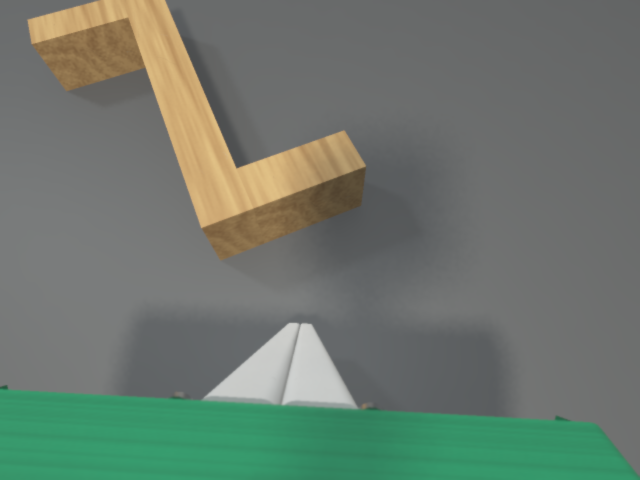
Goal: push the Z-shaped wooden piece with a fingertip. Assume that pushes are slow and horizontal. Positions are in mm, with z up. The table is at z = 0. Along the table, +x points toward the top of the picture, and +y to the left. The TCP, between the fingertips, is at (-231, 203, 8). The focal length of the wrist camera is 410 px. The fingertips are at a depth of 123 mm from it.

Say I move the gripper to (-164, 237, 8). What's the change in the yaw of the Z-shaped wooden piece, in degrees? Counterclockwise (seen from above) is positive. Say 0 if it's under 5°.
0

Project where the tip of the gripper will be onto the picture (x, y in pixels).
(213, 168)

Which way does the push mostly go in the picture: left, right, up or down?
up
